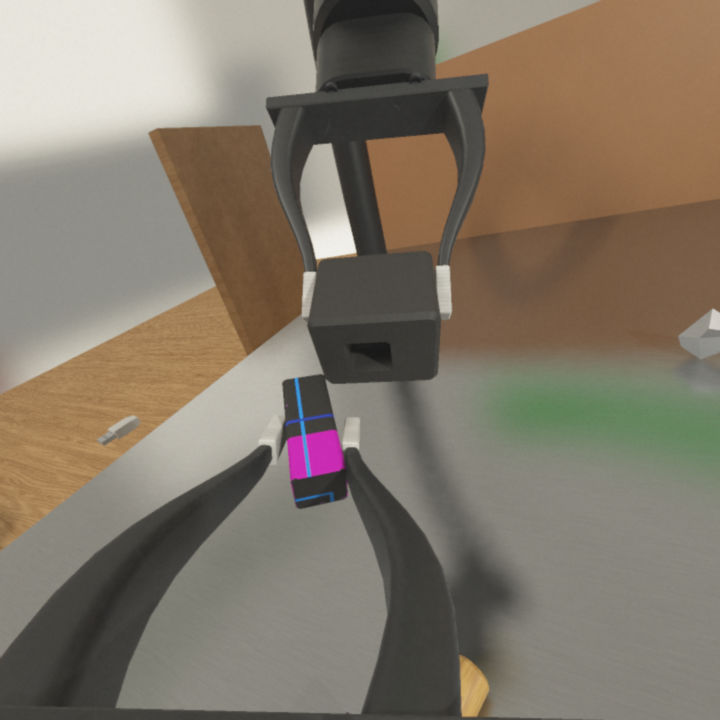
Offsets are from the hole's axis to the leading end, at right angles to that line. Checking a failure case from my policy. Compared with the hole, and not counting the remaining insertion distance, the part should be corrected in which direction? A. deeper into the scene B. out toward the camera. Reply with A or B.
B
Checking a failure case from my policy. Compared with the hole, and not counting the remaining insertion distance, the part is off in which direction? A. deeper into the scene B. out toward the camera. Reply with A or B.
A
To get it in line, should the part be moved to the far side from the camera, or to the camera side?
To the camera side, 16.1 mm.
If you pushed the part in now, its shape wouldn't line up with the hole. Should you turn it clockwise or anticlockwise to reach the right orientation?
Turn it anticlockwise.
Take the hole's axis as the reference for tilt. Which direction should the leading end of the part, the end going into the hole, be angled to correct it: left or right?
right
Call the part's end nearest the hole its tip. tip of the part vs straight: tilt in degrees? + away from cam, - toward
+15°
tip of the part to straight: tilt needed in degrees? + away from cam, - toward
-15°
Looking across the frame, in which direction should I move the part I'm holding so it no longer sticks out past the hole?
To the right.
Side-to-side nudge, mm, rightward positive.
22.2 mm
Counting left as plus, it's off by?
22.2 mm
